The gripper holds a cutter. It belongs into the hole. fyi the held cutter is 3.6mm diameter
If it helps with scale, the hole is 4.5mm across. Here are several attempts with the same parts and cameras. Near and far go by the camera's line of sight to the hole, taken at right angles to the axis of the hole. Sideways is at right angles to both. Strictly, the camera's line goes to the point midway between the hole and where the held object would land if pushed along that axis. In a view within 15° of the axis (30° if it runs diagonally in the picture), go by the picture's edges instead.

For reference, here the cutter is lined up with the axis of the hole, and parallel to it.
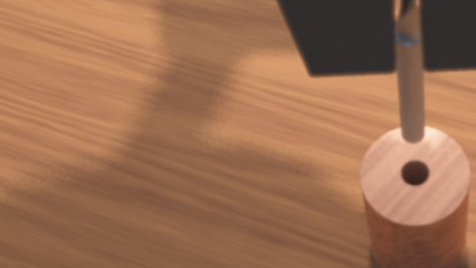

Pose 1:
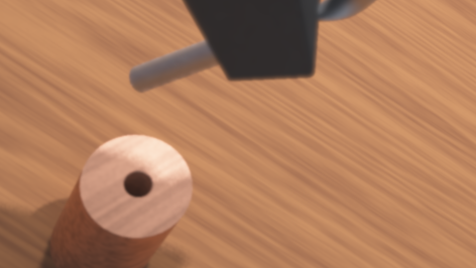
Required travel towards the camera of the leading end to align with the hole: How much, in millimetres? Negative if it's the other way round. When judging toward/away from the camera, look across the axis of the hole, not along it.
-2
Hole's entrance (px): (138, 184)
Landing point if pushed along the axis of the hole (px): (87, 177)

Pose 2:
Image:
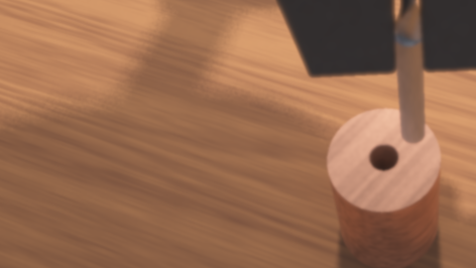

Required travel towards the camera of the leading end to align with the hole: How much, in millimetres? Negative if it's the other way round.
0
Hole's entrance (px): (383, 157)
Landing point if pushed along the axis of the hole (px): (413, 155)

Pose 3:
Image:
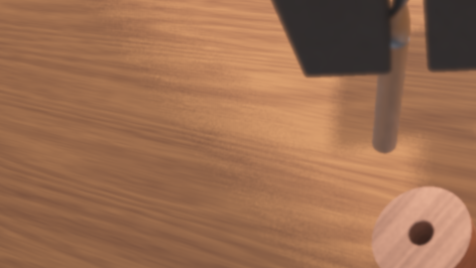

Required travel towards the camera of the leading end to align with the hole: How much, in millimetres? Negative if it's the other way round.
-1
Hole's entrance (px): (420, 232)
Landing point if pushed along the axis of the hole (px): (430, 231)

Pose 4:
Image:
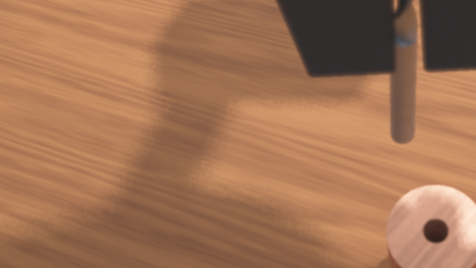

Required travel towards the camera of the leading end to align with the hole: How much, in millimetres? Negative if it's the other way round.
1
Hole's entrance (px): (435, 230)
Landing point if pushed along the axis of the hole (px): (408, 224)

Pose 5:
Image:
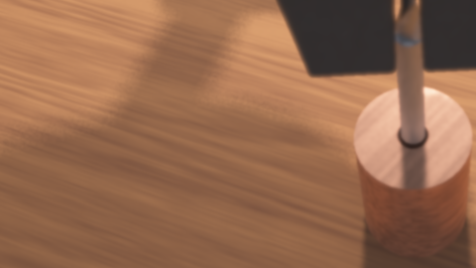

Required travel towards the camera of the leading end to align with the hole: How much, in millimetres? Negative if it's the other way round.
0
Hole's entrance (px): (412, 135)
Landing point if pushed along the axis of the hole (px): (413, 135)
